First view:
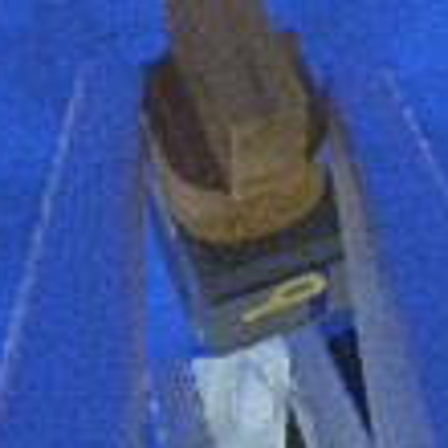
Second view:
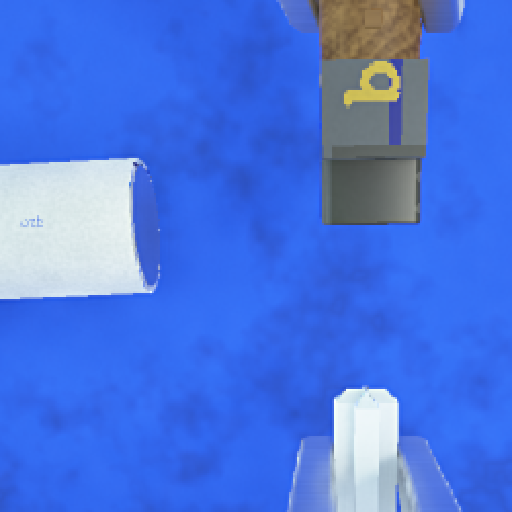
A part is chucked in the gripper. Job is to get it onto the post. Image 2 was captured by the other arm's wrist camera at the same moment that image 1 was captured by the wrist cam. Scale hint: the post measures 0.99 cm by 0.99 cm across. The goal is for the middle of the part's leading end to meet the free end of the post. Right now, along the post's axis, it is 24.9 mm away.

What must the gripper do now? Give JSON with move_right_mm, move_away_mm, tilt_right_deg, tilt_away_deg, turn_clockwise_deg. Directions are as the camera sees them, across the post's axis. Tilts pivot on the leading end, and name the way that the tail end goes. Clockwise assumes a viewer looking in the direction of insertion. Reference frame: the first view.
{"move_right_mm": -0.1, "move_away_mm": 0.2, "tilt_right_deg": 1, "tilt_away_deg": 0, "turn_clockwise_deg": 0}
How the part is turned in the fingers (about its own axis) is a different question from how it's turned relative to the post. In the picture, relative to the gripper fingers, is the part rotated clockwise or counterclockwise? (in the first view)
It's rotated counterclockwise.
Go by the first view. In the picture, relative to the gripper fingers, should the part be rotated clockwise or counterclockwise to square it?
It should be rotated clockwise.
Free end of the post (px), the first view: (241, 350)
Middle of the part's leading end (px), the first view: (240, 258)
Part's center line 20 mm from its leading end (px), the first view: (236, 164)
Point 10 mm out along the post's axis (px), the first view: (240, 315)
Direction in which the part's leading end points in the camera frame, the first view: [0.05, 0.49, 0.87]
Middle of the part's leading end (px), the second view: (368, 224)
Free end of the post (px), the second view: (366, 389)
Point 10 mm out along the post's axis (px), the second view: (367, 324)
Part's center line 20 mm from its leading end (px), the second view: (369, 81)
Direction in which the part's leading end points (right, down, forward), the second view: [0.01, 0.97, 0.25]
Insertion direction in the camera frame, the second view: [0.00, 0.97, 0.25]
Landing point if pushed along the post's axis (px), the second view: (366, 389)
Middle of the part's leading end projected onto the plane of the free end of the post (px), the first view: (241, 352)
